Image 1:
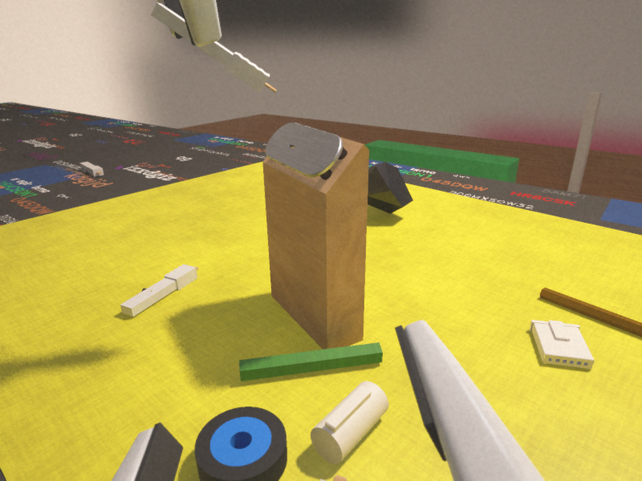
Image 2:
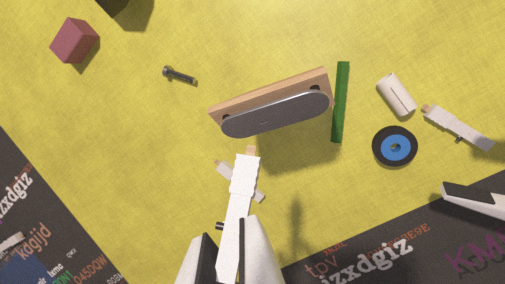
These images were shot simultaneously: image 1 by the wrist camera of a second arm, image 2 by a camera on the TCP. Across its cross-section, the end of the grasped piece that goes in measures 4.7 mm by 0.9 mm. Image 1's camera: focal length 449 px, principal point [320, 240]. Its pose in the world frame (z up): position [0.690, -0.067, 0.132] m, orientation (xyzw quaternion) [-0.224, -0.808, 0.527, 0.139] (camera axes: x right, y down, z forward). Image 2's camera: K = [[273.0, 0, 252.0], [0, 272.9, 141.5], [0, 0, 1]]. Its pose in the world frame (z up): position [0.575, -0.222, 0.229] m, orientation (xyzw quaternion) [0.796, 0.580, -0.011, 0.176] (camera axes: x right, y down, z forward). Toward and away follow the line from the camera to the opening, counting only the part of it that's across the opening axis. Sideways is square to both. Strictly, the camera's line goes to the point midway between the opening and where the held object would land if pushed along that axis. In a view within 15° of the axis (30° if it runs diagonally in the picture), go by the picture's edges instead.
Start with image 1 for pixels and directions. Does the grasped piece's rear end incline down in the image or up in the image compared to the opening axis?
Down

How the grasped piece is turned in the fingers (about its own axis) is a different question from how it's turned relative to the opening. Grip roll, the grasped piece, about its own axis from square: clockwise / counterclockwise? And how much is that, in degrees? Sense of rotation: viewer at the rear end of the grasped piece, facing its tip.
13° clockwise

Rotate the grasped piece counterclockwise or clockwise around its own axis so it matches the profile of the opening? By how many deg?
18° counterclockwise

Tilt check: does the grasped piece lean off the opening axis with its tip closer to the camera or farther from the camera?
Closer
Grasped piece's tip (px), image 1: [276, 91]
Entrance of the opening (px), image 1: [291, 146]
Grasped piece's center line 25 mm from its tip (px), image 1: [226, 57]
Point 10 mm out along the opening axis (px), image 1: [277, 132]
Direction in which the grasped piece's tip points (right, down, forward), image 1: [0.82, 0.48, 0.31]
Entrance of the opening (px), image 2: [264, 122]
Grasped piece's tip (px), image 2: [251, 145]
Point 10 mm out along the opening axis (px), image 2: [265, 137]
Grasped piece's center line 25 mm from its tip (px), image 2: [240, 199]
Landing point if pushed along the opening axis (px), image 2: [248, 109]
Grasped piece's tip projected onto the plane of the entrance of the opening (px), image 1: [306, 122]
